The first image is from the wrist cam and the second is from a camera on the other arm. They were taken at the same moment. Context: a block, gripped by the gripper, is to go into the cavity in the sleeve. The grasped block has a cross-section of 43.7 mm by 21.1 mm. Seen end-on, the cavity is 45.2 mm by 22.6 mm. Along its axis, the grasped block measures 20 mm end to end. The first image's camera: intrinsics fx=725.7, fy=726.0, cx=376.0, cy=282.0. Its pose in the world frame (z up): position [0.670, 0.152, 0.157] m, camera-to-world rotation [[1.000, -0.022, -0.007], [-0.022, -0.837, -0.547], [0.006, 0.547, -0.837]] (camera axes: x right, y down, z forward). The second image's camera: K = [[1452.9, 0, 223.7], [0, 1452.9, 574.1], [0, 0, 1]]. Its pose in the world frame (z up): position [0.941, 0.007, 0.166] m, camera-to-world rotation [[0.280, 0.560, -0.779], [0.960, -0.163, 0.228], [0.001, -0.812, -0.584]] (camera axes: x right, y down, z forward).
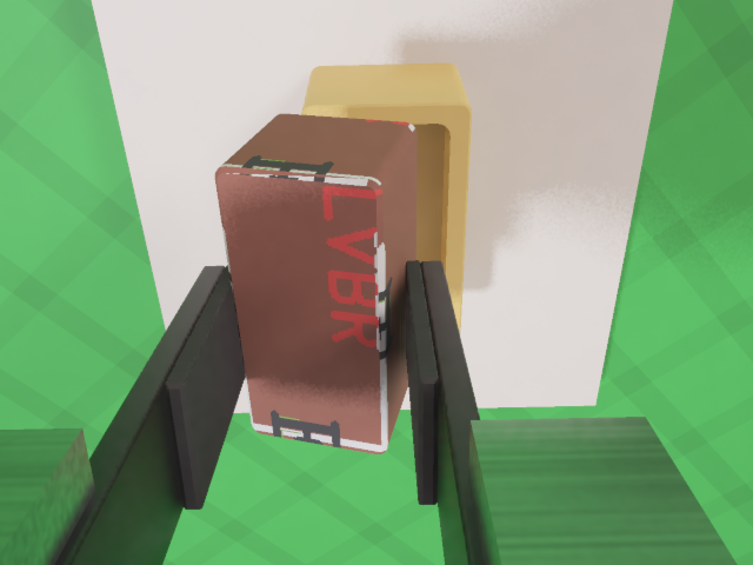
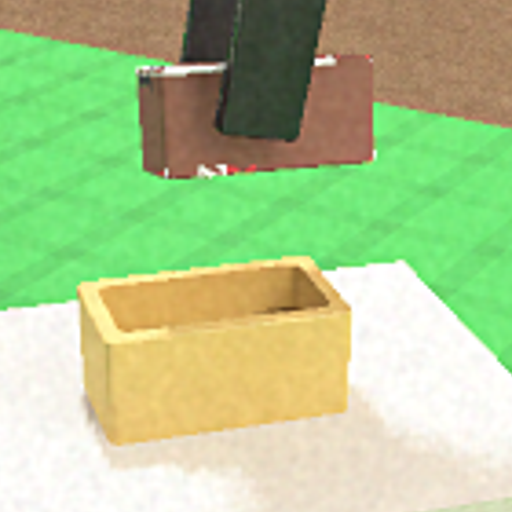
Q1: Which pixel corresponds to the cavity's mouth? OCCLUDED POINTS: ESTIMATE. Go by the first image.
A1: x=388, y=237

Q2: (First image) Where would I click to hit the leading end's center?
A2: x=350, y=252

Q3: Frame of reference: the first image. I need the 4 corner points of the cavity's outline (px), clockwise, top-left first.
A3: x=322, y=126, x=450, y=123, x=443, y=330, x=335, y=332

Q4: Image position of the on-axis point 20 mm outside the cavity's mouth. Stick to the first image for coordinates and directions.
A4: x=390, y=295

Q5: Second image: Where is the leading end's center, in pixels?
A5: x=257, y=167

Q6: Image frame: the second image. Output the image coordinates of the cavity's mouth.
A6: x=213, y=296

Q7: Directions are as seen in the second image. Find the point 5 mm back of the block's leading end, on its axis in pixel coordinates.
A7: x=256, y=141

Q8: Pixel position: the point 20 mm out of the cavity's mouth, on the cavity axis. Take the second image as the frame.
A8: x=212, y=204

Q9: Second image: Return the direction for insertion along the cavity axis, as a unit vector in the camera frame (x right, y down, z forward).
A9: [0.00, 0.81, 0.58]

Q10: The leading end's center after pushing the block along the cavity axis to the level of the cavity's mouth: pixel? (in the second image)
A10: x=255, y=278

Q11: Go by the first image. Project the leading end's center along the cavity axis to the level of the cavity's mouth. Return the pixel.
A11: x=353, y=184

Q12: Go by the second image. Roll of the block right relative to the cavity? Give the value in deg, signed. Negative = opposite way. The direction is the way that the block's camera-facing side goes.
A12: 0

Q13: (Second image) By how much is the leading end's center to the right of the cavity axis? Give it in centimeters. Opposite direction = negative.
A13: 0.90

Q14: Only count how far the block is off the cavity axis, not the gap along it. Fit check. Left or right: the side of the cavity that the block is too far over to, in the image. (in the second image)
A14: Right

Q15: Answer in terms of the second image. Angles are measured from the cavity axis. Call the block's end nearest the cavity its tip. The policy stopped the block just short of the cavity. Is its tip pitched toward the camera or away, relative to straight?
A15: Its tip is pitched toward the camera.

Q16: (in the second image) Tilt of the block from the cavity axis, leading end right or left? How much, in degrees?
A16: right, 3°

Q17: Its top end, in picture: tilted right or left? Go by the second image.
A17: left

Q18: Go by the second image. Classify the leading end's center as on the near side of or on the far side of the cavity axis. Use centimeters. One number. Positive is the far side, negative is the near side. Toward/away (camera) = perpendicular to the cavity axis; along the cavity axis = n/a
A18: 0.92

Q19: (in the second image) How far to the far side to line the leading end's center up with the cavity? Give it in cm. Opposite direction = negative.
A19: -0.92
